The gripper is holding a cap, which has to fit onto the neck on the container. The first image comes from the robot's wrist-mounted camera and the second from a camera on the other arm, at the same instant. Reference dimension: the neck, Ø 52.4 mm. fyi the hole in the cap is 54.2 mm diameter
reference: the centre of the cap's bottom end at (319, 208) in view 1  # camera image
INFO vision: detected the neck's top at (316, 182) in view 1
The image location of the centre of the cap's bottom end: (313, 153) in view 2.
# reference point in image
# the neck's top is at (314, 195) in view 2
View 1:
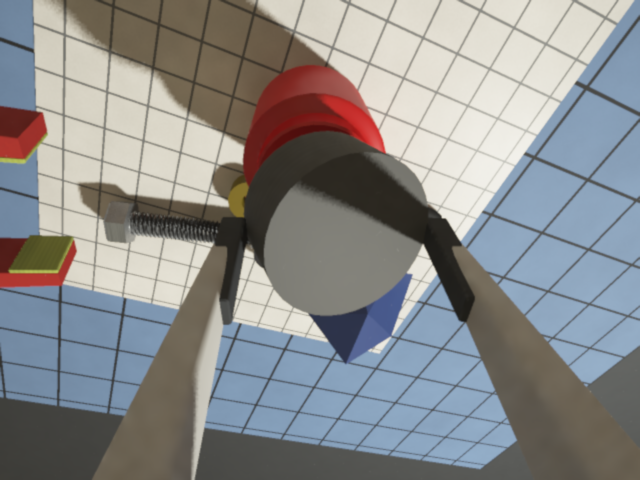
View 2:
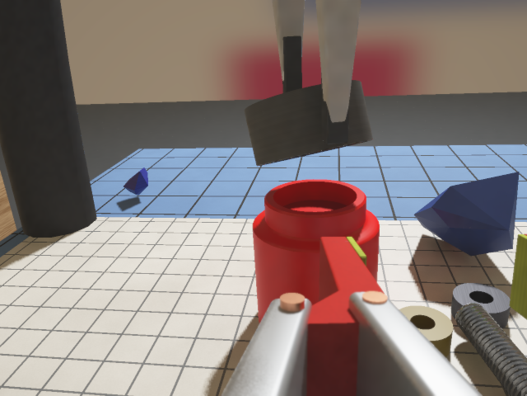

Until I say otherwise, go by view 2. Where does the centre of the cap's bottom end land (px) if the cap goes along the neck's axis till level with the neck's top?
(314, 195)
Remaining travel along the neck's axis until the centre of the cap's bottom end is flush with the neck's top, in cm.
2.23 cm
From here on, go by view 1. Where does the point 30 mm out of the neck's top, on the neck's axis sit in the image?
(320, 219)
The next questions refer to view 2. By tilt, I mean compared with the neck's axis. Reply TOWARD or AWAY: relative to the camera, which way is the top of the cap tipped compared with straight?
AWAY
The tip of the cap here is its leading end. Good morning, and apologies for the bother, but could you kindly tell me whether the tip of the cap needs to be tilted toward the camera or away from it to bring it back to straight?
Away
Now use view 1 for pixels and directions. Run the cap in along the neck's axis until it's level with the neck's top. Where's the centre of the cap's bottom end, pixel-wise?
(317, 182)
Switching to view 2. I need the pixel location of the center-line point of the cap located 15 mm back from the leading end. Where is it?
(307, 123)
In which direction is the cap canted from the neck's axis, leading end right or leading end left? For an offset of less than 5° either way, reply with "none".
Right
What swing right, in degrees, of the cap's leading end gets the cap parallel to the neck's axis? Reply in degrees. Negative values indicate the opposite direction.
-12
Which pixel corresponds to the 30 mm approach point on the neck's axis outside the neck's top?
(313, 138)
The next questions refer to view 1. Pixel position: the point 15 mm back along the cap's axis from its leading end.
(335, 225)
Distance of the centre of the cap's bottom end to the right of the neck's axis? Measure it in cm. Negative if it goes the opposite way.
0.03
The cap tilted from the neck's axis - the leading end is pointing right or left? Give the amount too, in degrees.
Left, 20°
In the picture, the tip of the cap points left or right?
left
